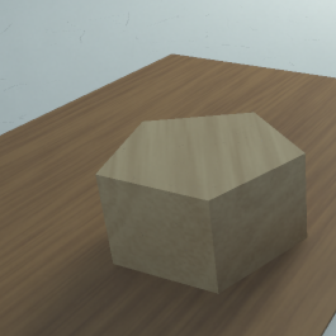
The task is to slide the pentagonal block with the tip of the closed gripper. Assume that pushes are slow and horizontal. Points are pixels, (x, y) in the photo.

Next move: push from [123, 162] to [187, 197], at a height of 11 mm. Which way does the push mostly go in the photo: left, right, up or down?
right

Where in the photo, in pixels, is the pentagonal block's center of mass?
[207, 192]

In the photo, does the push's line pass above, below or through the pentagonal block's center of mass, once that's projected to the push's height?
Through it

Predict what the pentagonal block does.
It slides along with almost no turn.
